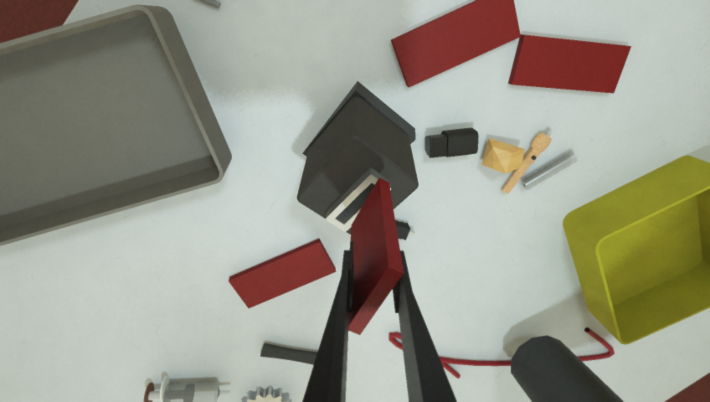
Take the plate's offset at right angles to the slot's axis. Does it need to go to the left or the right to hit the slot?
left
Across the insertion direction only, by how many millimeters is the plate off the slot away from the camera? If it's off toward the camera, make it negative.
-8 mm
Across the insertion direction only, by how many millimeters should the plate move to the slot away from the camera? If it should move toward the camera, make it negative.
+8 mm
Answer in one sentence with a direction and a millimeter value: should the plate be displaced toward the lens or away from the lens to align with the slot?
It should be displaced 8 mm away from the lens.
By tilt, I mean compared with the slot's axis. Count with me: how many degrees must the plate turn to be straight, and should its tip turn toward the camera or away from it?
10.6 degrees, toward the camera.
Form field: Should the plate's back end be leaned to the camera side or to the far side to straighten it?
The back end should be leaned 10.6° to the far side.
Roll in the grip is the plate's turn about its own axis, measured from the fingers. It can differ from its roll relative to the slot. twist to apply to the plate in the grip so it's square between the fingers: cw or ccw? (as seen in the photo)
ccw
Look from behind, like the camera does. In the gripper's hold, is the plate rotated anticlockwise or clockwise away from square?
It's rotated clockwise by 27.7 degrees.
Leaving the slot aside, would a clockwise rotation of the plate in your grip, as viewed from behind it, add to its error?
Yes
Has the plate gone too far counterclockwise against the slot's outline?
Yes
